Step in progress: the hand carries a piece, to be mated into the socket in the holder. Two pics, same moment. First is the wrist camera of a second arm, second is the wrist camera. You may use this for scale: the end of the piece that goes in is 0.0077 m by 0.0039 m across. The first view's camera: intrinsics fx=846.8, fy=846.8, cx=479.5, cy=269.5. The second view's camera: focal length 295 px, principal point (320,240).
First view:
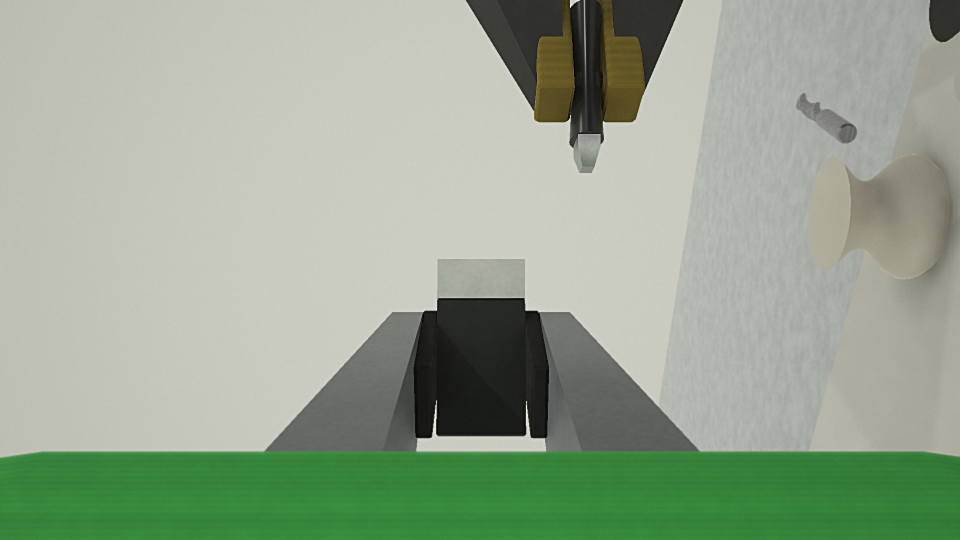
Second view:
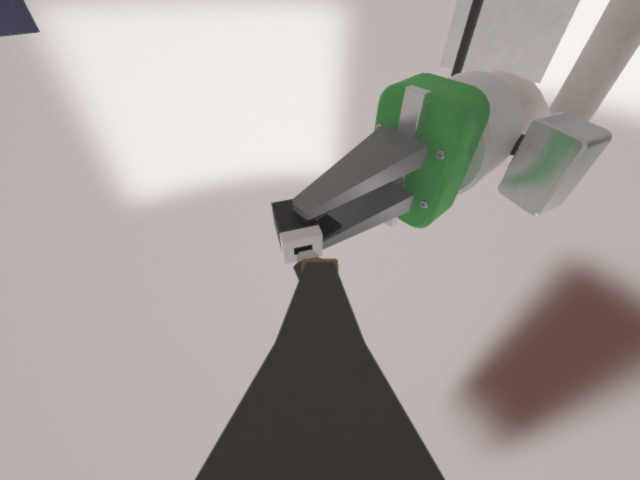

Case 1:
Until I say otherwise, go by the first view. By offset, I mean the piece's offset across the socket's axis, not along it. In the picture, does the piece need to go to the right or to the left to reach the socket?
It needs to go to the left.
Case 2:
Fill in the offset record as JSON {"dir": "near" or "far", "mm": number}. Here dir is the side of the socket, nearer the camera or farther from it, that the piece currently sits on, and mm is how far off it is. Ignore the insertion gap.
{"dir": "far", "mm": 4}
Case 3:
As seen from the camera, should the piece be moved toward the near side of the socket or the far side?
near
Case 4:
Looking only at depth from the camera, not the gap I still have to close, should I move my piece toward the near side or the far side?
Toward the near side.
